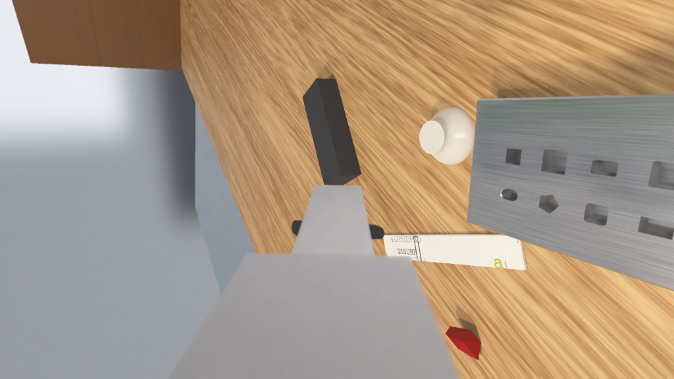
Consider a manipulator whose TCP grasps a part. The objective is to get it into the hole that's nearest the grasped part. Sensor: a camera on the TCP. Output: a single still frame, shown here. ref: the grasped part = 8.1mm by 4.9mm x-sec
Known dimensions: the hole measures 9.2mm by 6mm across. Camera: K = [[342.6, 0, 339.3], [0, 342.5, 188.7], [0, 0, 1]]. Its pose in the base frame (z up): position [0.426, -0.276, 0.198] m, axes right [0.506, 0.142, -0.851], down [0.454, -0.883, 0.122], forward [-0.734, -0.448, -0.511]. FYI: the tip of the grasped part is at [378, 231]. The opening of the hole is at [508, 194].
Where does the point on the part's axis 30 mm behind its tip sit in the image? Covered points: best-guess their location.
[315, 229]
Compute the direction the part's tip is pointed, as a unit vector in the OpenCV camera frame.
[0.82, 0.10, 0.56]
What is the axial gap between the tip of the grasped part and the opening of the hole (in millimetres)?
89.6 mm
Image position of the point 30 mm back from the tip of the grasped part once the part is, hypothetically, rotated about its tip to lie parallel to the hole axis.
[312, 247]
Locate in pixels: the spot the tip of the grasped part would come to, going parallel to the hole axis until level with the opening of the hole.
[508, 201]
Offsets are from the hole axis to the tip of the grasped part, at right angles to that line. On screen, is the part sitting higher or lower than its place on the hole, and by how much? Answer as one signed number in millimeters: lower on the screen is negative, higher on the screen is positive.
-3.4 mm
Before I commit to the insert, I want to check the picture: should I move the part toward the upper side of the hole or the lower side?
Move it toward the upper side in the picture.
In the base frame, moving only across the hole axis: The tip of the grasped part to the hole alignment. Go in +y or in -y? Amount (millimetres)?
+y, 3.3 mm
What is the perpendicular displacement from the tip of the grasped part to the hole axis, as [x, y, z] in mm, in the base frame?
[-1.3, 3.3, 0.0]
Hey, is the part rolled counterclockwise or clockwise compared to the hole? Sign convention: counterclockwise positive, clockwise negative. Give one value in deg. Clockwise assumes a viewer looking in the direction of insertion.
-1.9
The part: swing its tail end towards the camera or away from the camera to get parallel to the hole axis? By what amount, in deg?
Away, 6.3°
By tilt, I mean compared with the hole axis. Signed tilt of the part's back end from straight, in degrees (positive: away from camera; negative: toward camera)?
-6.3°
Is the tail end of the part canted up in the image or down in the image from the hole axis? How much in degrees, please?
Up, 11.8°
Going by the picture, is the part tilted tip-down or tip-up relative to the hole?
tip-down
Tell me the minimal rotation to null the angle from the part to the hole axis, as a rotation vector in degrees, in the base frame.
[13, 3, 0]
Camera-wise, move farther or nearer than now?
Nearer
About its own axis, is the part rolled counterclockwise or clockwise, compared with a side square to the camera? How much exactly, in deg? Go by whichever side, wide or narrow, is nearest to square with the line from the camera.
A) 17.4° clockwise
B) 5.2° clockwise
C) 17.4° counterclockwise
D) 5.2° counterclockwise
A
